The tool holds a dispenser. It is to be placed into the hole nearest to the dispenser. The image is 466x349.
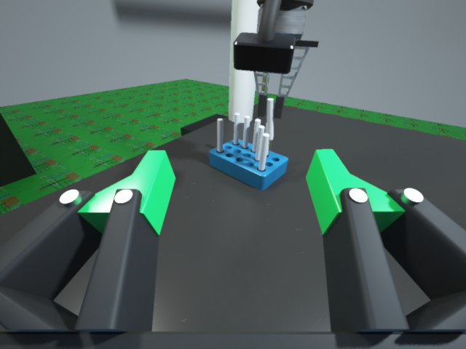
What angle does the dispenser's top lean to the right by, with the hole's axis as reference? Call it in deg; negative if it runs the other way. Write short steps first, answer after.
Lower end at (269, 154)
50 mm back along its center line: (270, 123)
If it were straight, that would be at (274, 123)
The difference has a component of 4.3 px to the left
At about 0.7 px/mm, that's 4.3 / 0.7 = 6.1 mm
Its top leans asin(6.1 / 50) = 7° that way, so its lower end points to the right
Answer: -7
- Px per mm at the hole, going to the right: 0.6
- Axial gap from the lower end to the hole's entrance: 22.1 mm
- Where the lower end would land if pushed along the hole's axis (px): (267, 166)
